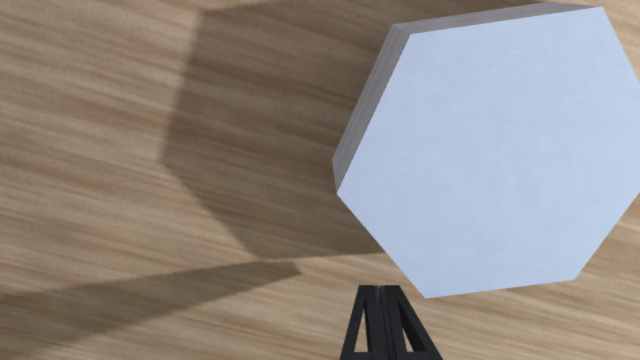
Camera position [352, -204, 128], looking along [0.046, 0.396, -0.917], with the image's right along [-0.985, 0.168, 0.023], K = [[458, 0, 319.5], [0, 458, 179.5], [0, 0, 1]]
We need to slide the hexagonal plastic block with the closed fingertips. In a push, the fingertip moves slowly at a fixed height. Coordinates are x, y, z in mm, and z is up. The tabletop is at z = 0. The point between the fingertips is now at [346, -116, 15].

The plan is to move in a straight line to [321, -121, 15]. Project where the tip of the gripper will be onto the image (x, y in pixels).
[461, 263]

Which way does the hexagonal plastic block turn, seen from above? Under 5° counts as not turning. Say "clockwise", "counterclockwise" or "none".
counterclockwise

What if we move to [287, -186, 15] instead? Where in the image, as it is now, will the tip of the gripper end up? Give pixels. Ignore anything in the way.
[591, 10]

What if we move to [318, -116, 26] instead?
[485, 298]
